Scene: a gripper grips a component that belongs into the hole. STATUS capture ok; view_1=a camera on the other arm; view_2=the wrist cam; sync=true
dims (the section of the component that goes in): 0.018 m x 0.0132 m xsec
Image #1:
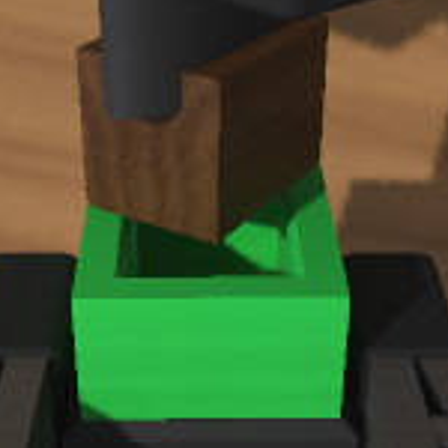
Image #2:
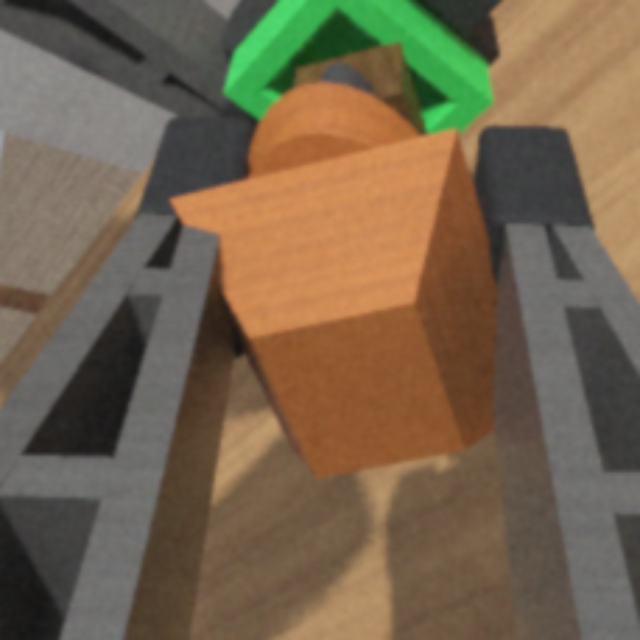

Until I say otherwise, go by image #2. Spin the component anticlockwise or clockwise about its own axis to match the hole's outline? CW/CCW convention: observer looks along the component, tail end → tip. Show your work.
Across its tip, its midline runs from (322, 126) to (416, 102)
Matched to the hole, that would run from (337, 145) to (402, 81)
So it's rolled about 32° clockwise
=> anticlockwise
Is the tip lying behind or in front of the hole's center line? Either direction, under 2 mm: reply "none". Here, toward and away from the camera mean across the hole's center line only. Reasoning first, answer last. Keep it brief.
Image #2: tip at (369, 114), hole at (358, 98)
Image #1: tip at (207, 187), hole at (208, 219)
Let g be the gap along the axis, d the offset away from image #2's camera, and s the offset to the right in image #2
s ≈ 1.4 mm
In image #2 it looks 2.0 mm out along the axis: 0.47 g + 0.88 d - 0.01 s = 2.0
In image #1 it looks 2.8 mm out along the axis: 0.89 g + 0.3 d + 0.35 s = 2.8
Solving: g = 2.2 mm, d = 1.1 mm
=> none
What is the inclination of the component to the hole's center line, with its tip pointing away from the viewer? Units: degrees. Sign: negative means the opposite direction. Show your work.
If it were straight, the component would be seen about 29° from end-on
It's seen about 29° from end-on
Its tail end leans 29 - 29 = 0°
=> 0
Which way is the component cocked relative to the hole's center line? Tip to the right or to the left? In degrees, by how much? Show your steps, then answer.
Tip at (369, 114)
50 mm back along its center line: (362, 388)
If it were straight, that would be at (362, 388)
The difference has a component of 0.0 px to the left
At about 11.23 px/mm, that's 0.0 / 11.23 = 0.0 mm
Its tail end leans asin(0.0 / 50) = 0° that way
=> 0 deg
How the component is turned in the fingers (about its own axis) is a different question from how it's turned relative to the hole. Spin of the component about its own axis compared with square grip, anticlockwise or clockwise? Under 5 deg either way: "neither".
anticlockwise
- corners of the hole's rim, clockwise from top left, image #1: (135, 174), (280, 173), (294, 271), (125, 272)
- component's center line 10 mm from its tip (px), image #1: (207, 78)
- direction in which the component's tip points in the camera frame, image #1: [0.00, 0.82, 0.57]
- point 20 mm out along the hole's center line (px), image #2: (354, 182)
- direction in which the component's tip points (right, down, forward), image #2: [0.02, -0.59, 0.81]
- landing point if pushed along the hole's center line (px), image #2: (369, 105)
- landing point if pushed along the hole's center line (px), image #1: (207, 210)
